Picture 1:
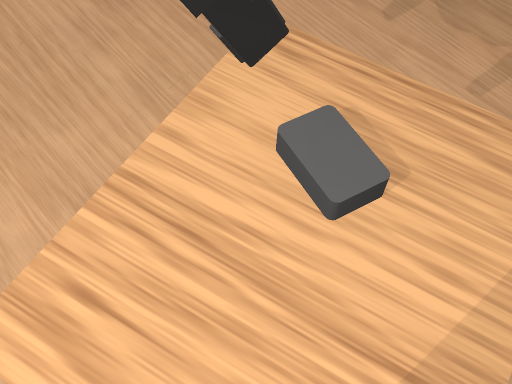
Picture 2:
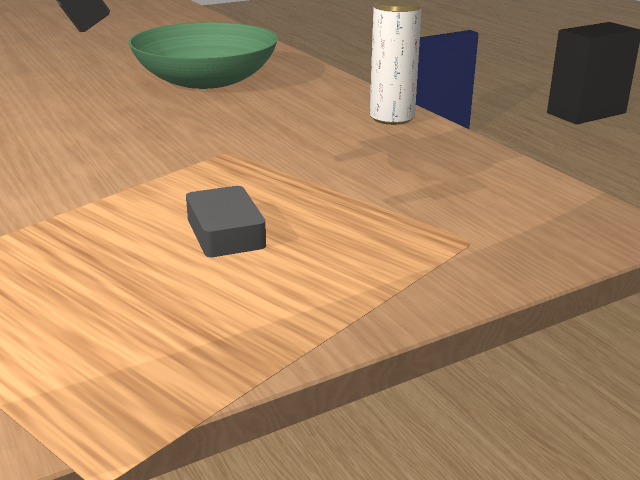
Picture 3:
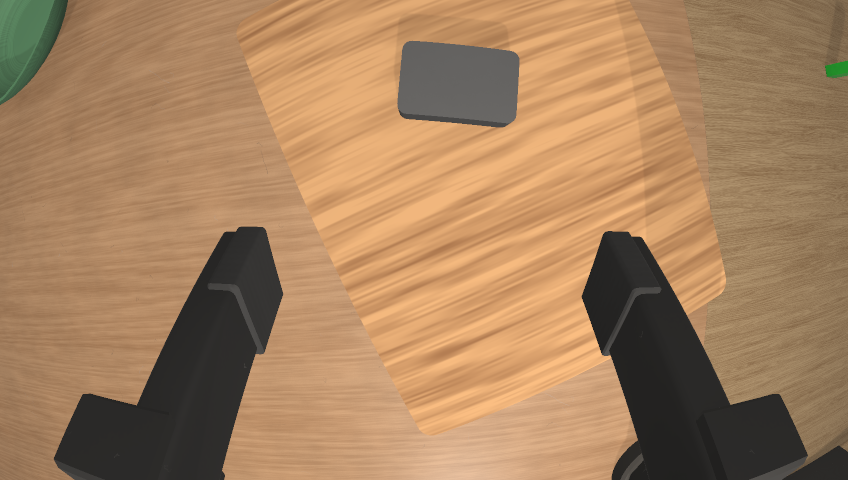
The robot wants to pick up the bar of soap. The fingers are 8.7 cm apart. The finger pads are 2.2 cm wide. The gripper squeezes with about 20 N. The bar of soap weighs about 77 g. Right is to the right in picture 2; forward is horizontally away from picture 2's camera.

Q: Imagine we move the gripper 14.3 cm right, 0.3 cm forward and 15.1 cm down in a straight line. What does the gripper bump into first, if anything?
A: Nothing
